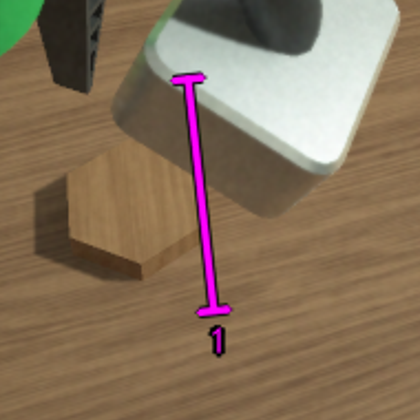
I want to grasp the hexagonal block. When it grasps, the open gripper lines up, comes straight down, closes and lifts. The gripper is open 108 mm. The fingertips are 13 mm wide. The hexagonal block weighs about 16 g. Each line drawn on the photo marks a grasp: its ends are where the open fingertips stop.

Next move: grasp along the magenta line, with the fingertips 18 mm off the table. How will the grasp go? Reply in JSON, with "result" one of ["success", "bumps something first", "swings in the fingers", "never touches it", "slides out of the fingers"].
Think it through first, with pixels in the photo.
Open fingertips: (188, 79) and (213, 310)
Way in: clear.
Between the pads: nothing. They close 5 mm short of it.
Answer: {"result": "never touches it"}
